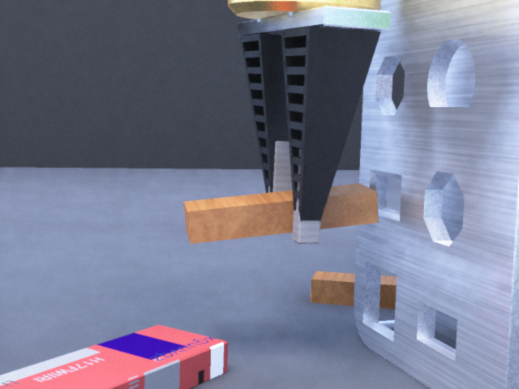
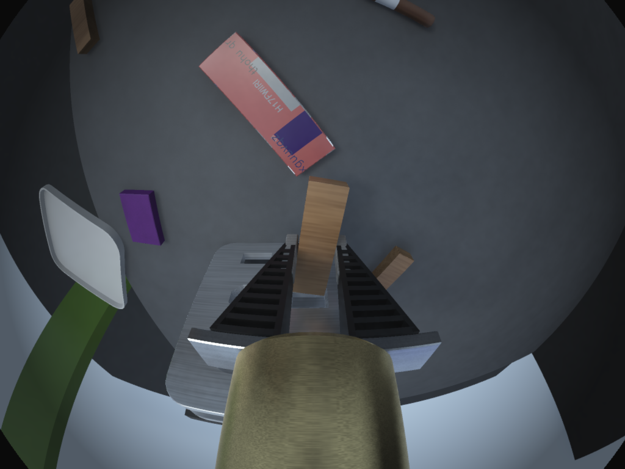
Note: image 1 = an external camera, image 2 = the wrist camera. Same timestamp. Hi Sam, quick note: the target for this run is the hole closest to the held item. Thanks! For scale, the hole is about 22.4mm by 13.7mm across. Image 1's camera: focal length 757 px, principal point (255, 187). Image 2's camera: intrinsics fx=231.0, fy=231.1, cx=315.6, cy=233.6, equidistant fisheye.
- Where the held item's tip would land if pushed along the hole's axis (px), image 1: (383, 202)
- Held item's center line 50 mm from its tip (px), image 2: (321, 219)
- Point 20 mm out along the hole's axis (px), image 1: (337, 194)
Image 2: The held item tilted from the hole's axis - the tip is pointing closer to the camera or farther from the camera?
Closer
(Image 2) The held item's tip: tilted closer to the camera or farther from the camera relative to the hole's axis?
Closer
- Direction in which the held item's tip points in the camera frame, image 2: [-0.16, 0.88, 0.44]
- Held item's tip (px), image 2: (308, 288)
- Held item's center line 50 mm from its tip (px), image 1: (244, 215)
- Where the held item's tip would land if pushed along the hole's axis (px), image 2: (308, 294)
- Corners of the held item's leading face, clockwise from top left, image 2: (293, 280), (323, 284), (324, 296), (291, 292)
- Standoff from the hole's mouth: 6.2 mm
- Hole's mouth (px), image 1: (384, 194)
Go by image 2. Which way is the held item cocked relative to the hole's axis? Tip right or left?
Left
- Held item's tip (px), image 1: (369, 202)
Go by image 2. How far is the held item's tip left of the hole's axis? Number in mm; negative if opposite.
-0.1
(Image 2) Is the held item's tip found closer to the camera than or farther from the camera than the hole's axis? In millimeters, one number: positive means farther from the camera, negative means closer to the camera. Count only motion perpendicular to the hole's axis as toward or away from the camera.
3.1
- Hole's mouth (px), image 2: (308, 297)
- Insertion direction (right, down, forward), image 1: [0.95, 0.00, 0.31]
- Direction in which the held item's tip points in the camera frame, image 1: [0.98, -0.10, 0.15]
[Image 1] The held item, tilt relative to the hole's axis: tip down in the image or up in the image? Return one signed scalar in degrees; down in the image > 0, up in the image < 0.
-6
